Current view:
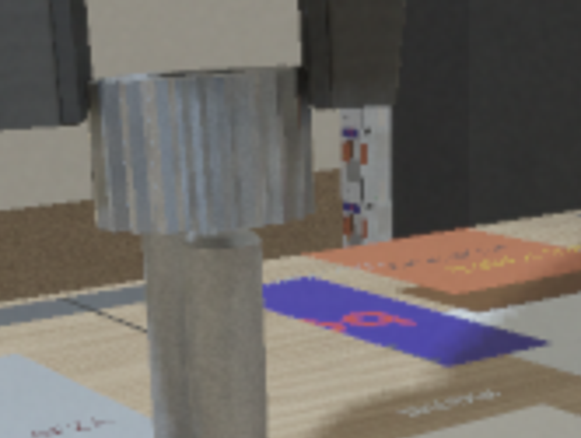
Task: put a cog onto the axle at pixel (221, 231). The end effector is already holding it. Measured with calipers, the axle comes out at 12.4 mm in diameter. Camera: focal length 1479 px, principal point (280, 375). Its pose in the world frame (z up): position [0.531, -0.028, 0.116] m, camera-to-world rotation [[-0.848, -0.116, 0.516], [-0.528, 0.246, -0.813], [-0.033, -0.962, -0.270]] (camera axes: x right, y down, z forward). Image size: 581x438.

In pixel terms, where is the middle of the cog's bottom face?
(206, 216)

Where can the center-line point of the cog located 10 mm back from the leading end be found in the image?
(201, 142)

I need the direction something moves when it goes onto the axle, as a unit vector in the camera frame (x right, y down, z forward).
[0.03, 0.96, 0.27]

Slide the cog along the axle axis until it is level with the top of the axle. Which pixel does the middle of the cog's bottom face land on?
(208, 265)

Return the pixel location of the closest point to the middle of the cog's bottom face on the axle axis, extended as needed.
(219, 187)

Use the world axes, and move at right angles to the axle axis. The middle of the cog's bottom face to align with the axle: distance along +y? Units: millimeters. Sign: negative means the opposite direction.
-22.7

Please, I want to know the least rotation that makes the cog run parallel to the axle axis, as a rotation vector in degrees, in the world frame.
[-1, -2, 0]

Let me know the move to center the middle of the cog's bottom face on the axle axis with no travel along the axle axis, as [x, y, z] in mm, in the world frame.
[13.3, -22.7, 0.0]

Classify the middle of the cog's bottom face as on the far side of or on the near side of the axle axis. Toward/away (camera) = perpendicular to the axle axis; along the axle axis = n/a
near side

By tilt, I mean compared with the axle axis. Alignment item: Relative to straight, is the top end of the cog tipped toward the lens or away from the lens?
The top end is tipped 2° away from the lens.

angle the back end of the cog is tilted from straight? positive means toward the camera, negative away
-2°
